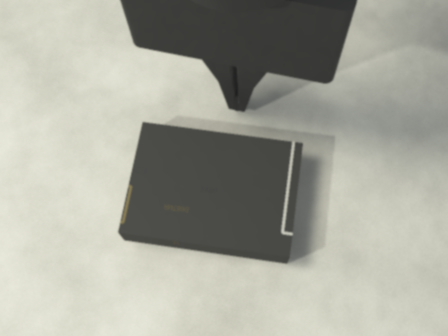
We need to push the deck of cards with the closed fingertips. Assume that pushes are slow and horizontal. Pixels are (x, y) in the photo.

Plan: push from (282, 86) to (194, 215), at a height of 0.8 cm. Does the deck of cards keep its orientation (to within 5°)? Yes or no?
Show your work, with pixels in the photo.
In the photo, it goes mostly down.
The center of mass is at (213, 191).
The push's line passes through the center of mass.
Pushing down, through the center of mass, slides it with almost no turn.
Answer: Yes
